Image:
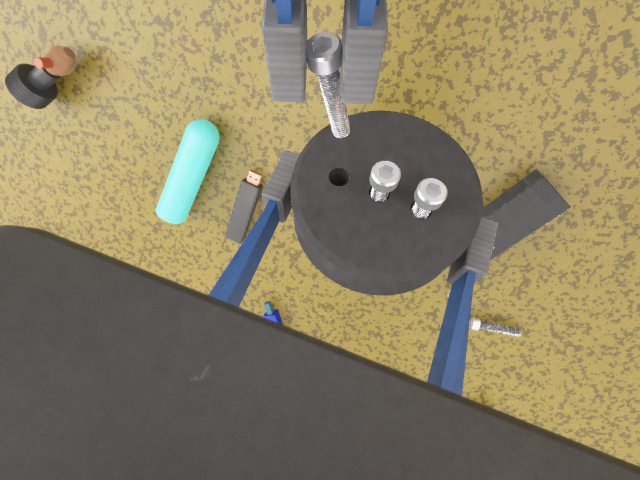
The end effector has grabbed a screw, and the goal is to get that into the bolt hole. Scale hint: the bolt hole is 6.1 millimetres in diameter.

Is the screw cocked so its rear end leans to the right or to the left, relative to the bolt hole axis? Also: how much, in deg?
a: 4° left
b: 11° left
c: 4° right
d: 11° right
b
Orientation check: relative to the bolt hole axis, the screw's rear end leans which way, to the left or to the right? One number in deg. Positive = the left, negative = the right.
+11
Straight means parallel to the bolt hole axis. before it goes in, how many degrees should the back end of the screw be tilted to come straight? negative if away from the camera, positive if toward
-2°
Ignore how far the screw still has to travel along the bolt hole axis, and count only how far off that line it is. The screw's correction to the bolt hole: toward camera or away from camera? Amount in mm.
Toward camera, 7.1 mm.
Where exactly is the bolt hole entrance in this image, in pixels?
(339, 176)
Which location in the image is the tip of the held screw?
(341, 130)
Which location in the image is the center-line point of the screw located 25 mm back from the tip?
(325, 59)
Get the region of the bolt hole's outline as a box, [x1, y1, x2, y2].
[328, 167, 349, 186]
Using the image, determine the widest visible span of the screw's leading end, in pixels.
18 px
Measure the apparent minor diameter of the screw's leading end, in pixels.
15 px
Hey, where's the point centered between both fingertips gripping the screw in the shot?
(323, 74)
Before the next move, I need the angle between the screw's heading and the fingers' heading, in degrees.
11°
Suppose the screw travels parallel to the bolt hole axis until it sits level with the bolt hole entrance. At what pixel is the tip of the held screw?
(338, 155)
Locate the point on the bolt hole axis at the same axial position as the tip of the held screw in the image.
(341, 153)
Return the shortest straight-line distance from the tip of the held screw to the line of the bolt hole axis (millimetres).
7.1 mm
